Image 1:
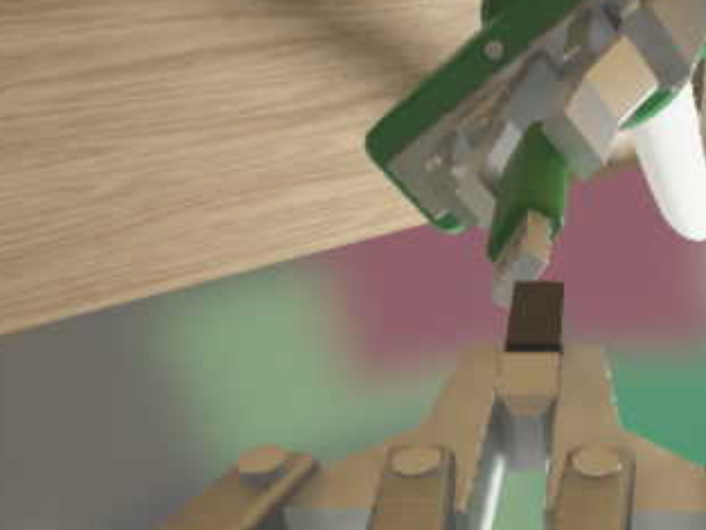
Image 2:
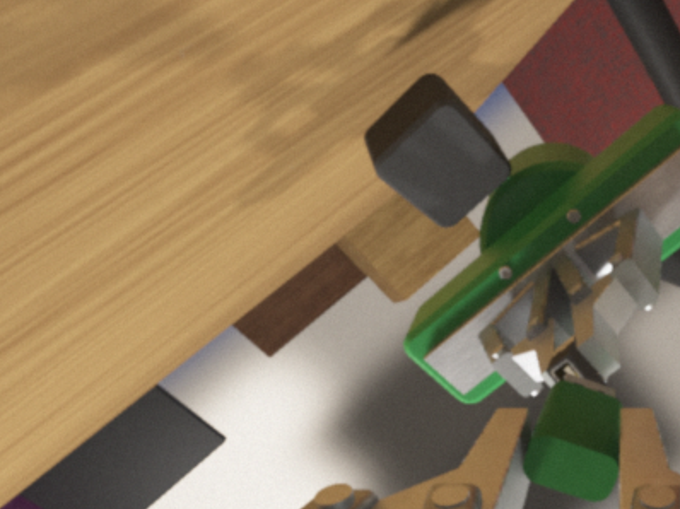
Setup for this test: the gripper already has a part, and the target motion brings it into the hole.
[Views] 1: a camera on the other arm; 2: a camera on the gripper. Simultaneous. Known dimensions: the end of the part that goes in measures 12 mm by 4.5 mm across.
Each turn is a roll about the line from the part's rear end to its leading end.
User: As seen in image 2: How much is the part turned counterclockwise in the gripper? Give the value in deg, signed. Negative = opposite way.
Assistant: -20

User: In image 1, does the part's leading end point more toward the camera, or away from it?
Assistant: toward
